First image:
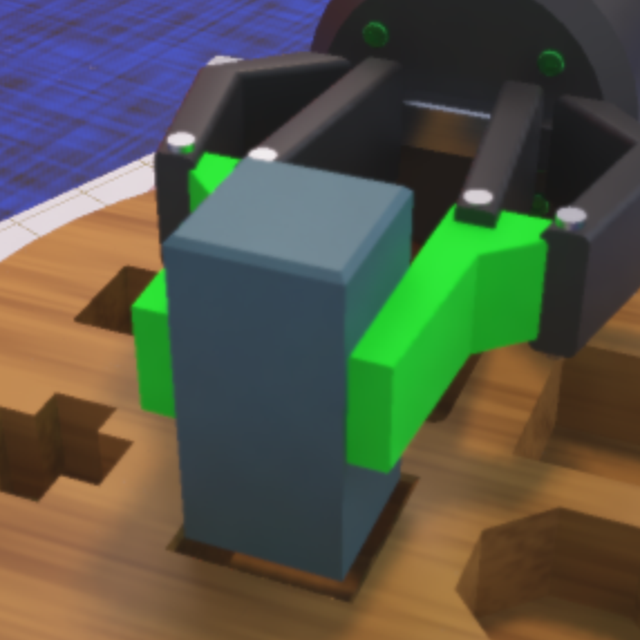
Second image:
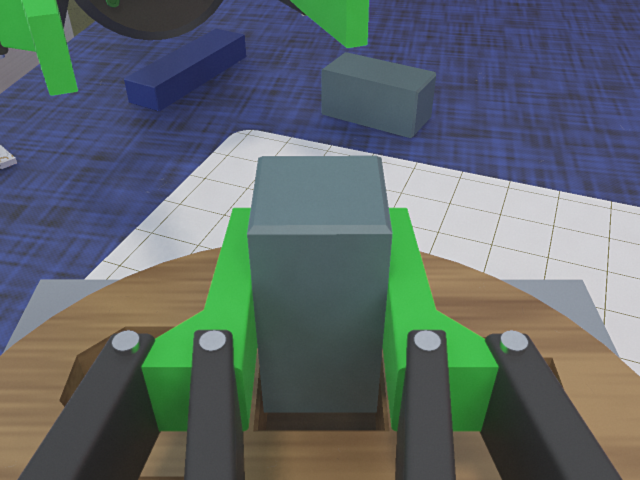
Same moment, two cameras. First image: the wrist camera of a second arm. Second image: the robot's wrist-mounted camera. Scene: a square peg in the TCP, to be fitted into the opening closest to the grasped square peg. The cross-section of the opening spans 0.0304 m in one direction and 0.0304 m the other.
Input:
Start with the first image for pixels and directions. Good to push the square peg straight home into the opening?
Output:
Yes. It's lined up and straight, so guide it straight in.
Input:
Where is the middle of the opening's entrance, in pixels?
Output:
(296, 512)
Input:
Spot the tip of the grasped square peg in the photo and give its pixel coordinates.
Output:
(295, 511)
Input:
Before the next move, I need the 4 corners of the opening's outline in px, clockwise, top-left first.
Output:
(250, 437), (413, 479), (348, 597), (172, 547)
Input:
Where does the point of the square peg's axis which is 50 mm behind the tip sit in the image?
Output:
(291, 251)
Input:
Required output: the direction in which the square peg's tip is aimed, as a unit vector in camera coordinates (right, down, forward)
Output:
[0.00, 0.80, 0.61]
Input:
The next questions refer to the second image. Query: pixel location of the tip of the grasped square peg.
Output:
(320, 371)
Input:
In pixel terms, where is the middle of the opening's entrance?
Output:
(321, 377)
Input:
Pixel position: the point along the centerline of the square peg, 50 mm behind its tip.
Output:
(319, 215)
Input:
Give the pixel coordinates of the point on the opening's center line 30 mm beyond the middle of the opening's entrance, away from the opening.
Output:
(321, 292)
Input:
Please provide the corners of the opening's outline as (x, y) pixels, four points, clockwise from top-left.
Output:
(266, 333), (376, 333), (385, 427), (257, 427)
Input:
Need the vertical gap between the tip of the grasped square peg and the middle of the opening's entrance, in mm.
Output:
1.1 mm
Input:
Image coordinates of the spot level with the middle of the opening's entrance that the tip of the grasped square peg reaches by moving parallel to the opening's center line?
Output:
(320, 374)
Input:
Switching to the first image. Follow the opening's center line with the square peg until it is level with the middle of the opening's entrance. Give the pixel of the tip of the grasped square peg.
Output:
(295, 516)
